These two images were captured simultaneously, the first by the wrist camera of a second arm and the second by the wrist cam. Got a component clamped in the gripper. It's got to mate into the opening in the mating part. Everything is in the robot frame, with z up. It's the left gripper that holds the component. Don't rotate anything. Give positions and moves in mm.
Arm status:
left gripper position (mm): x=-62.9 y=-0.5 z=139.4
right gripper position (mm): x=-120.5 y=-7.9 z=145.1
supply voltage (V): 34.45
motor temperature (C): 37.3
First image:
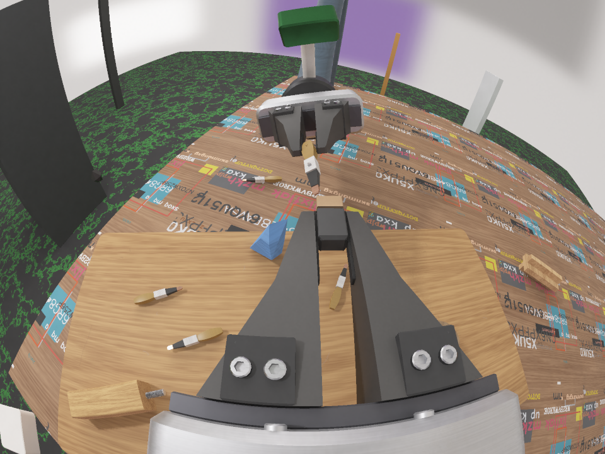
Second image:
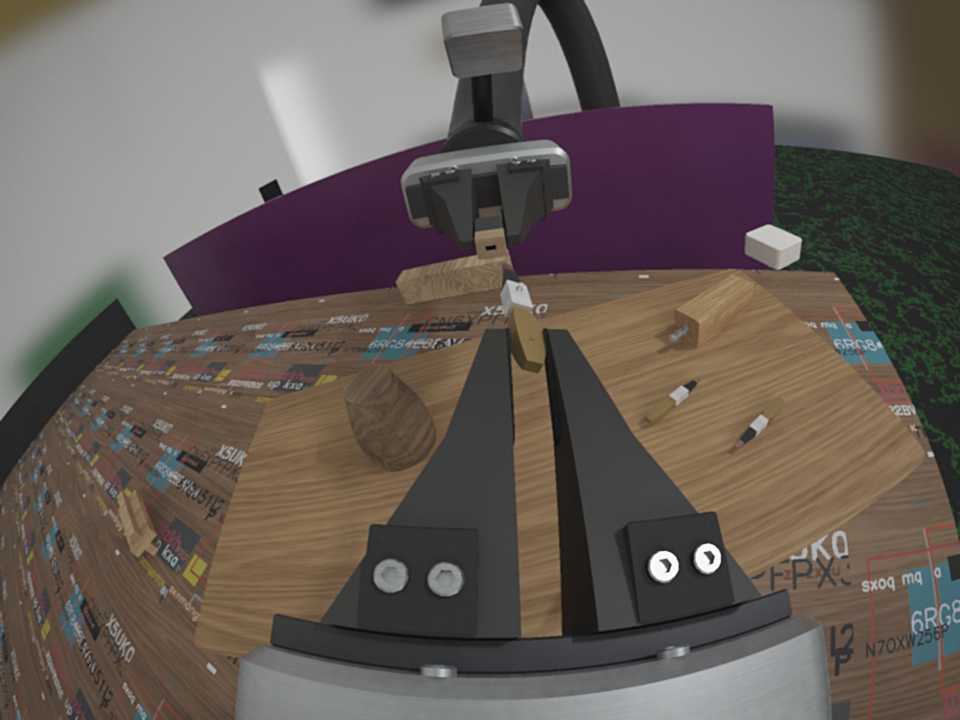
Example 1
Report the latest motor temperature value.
37.3 C
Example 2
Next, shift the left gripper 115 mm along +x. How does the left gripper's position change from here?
x=115.0 y=0.0 z=0.0
